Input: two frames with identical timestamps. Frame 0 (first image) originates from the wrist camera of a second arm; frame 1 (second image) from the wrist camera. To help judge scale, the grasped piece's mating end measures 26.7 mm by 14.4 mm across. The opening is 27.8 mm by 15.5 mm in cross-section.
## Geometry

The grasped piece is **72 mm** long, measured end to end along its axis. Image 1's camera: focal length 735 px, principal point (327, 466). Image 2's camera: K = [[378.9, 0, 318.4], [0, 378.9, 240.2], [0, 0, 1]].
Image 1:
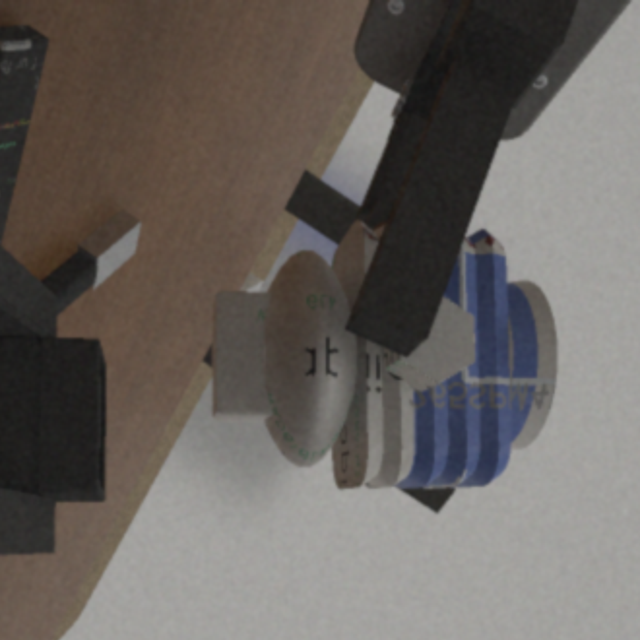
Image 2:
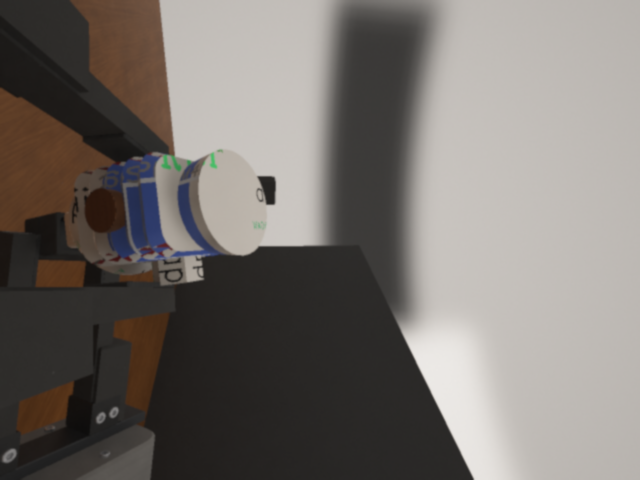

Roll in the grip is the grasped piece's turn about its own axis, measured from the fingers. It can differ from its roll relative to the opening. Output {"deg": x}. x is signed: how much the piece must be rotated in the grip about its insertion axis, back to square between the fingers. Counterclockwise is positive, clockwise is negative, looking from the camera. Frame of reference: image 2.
{"deg": -6}

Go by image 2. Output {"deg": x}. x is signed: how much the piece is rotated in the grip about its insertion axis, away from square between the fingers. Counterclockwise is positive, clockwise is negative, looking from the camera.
{"deg": 6}

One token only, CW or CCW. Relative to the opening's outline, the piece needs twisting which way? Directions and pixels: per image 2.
CW

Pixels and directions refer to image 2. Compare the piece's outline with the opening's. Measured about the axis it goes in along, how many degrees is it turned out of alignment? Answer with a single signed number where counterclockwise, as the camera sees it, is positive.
+6 degrees

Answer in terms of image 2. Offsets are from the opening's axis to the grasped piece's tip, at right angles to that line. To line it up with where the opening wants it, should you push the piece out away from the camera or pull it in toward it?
Push out

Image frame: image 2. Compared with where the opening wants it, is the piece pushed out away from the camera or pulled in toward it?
Pulled in
